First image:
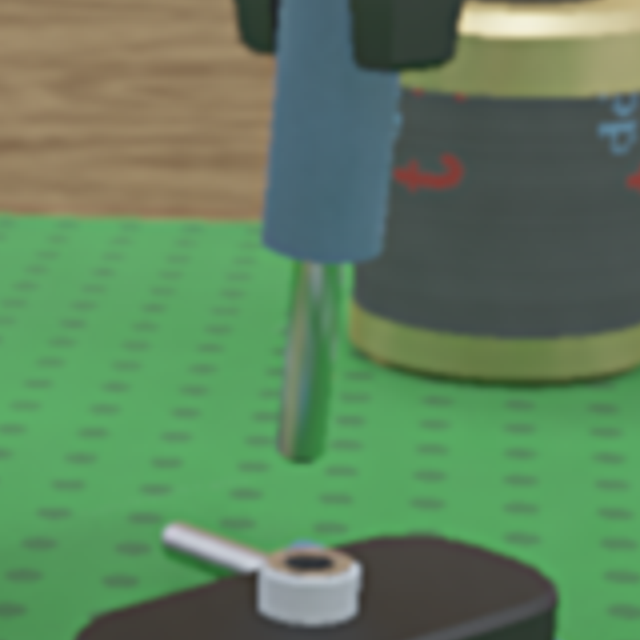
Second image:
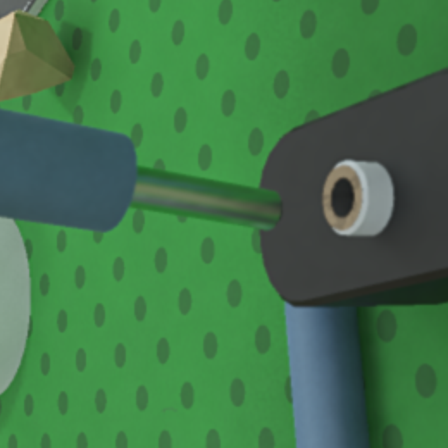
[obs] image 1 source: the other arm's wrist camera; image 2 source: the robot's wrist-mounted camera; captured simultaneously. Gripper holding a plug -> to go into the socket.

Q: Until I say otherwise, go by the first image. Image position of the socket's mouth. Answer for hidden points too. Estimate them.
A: [309, 563]
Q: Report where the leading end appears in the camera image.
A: [299, 457]
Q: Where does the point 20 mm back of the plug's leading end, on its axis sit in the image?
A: [323, 218]
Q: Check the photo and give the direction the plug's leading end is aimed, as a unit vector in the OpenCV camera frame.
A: [-0.02, 0.89, 0.46]
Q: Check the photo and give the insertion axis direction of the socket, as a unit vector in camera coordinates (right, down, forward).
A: [0.02, 0.93, 0.36]
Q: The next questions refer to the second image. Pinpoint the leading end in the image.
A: [274, 211]
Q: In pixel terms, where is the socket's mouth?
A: [342, 197]
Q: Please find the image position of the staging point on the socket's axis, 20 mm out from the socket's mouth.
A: [171, 189]
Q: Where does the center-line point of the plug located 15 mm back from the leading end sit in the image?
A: [140, 187]
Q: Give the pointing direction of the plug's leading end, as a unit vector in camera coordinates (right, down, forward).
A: [0.71, 0.18, 0.68]
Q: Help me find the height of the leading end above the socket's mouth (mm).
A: 8.5
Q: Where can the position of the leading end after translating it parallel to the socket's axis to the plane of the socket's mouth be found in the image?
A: [343, 213]
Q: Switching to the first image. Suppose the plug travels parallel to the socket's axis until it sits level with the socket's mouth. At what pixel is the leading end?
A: [295, 557]
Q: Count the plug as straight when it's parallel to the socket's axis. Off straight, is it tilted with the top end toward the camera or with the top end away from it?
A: Top toward
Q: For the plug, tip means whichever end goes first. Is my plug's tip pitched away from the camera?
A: Yes.
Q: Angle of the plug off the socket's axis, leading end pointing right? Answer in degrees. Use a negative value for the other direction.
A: -3
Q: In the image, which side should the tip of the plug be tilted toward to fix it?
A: Right
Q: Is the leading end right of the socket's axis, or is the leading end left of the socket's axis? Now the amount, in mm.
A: 1.1 mm left
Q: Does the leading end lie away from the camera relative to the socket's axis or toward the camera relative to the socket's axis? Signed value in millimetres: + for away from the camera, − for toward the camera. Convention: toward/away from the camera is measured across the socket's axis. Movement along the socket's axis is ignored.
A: +1.3
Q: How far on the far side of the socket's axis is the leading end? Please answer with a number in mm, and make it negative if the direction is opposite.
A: +1.3
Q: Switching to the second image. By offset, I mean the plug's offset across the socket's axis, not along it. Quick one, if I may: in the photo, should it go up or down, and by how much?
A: Up, 1.7 mm
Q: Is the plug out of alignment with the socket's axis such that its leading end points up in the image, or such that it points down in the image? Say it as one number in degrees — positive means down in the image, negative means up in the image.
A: +7
